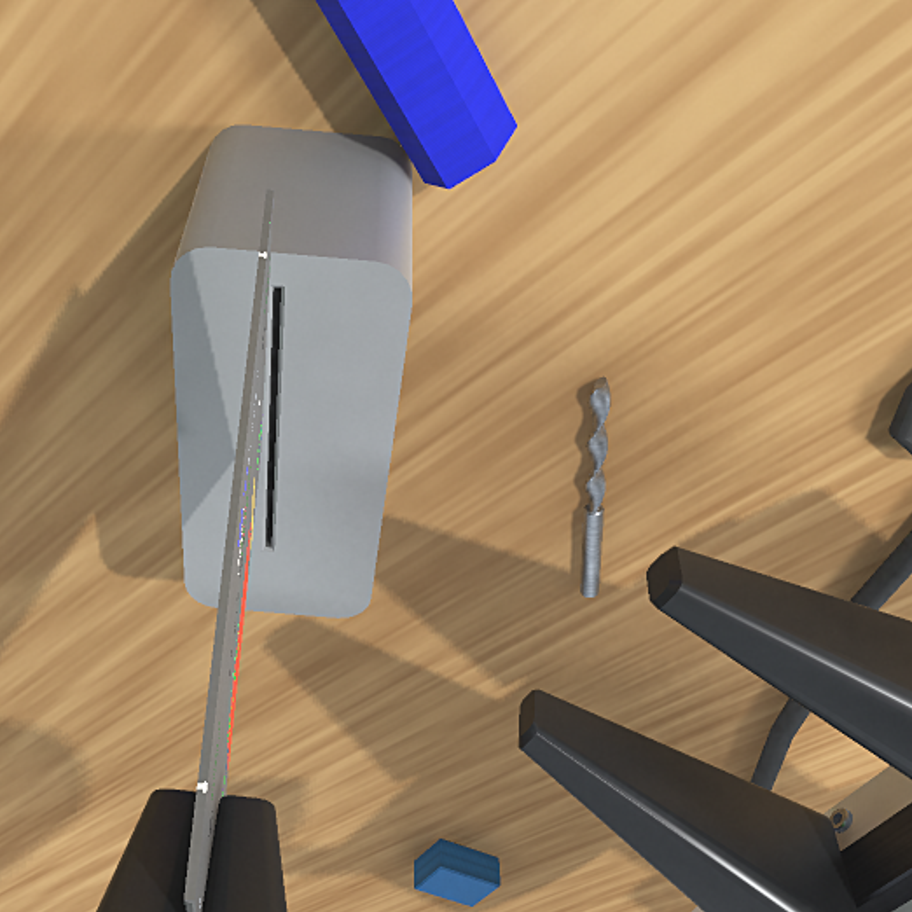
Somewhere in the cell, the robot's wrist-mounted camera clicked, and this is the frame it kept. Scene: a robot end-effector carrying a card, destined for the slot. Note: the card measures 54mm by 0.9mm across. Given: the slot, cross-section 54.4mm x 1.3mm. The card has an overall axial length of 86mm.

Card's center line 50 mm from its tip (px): (229,655)
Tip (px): (263,344)
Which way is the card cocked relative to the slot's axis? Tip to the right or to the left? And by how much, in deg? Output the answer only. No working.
Left, 2°
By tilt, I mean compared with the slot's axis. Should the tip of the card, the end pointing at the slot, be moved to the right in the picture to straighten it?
Yes
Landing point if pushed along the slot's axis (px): (272,292)
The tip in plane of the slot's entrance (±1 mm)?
No
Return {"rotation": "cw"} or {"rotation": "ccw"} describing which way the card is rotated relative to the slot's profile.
{"rotation": "cw"}
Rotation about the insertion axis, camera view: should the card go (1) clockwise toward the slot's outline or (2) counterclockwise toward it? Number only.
2
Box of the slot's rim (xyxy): [264, 295, 280, 545]
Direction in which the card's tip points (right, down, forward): [0.06, -0.89, 0.45]
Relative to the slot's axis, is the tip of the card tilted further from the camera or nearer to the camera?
Nearer
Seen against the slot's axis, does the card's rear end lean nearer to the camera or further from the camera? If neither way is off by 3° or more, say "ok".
Further
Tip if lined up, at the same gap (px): (263,488)
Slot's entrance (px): (272,433)
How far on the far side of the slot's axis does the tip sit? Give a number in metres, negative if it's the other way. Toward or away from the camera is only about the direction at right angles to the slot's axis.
-0.0264
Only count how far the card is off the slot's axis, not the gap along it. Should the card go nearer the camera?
No
